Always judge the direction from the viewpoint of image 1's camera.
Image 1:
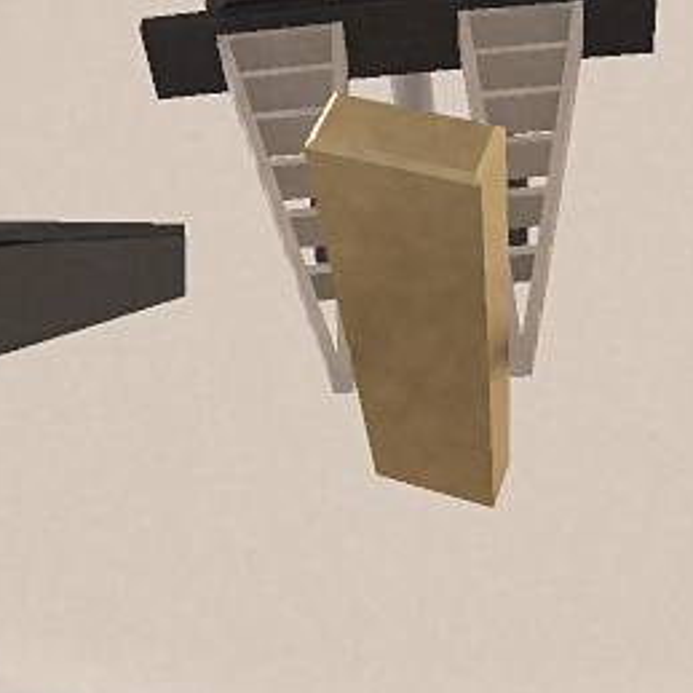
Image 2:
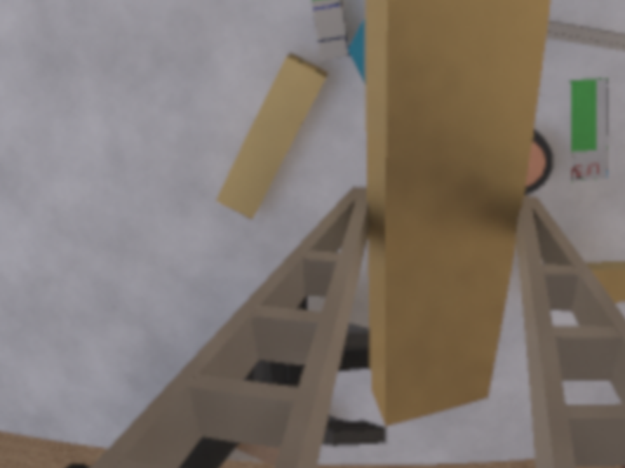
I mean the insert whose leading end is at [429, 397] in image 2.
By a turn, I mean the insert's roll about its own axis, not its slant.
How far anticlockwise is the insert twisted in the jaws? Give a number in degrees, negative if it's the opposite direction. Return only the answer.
-24

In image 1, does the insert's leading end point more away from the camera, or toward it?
toward

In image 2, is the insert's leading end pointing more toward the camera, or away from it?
away
